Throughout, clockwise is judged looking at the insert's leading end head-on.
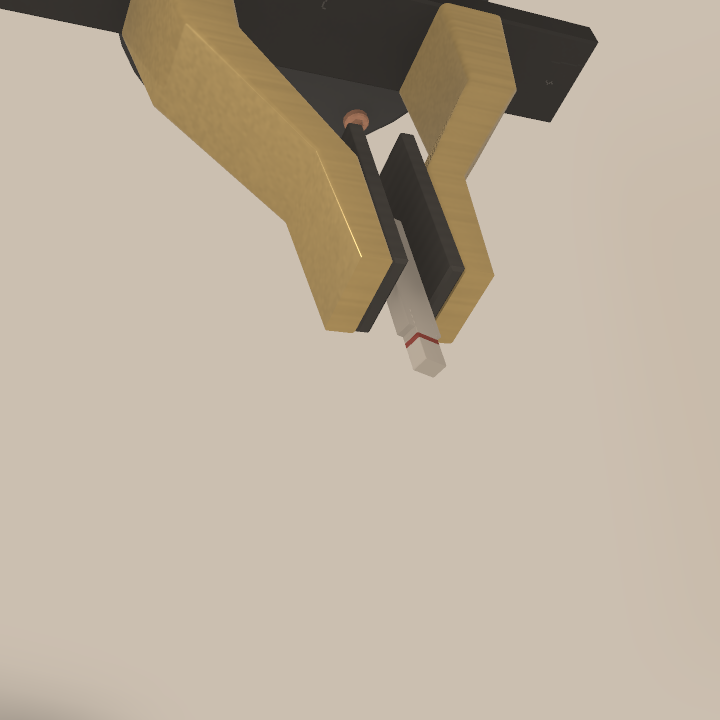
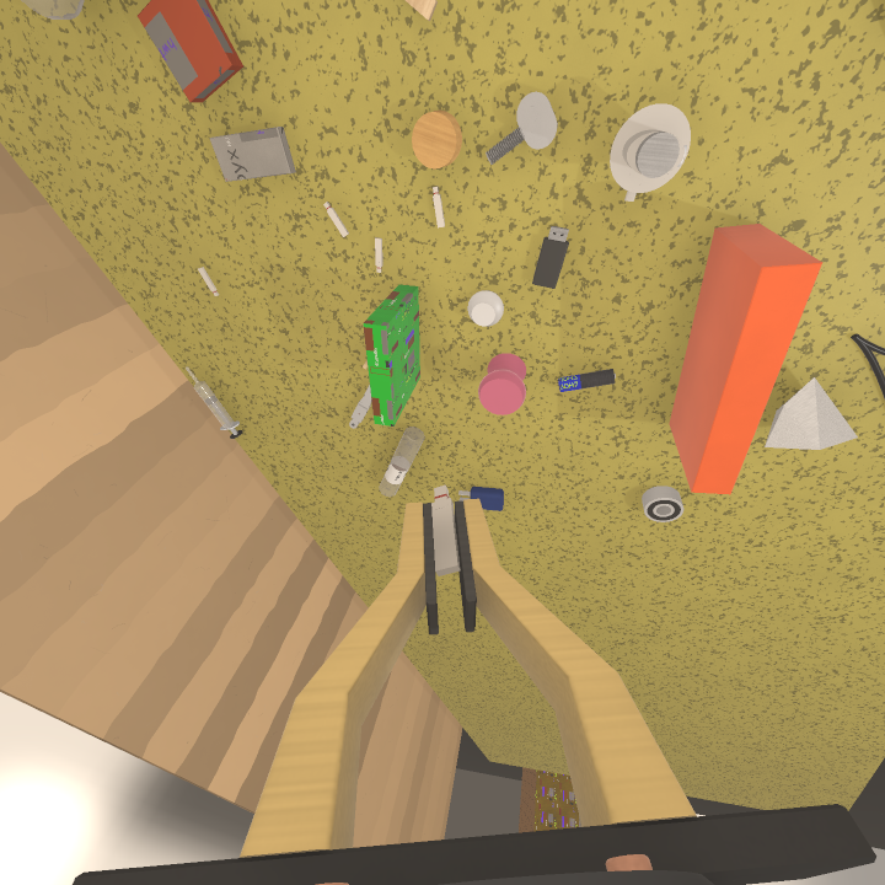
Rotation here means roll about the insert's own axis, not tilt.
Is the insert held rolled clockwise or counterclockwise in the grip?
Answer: Clockwise

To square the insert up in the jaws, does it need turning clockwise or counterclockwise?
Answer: Counterclockwise
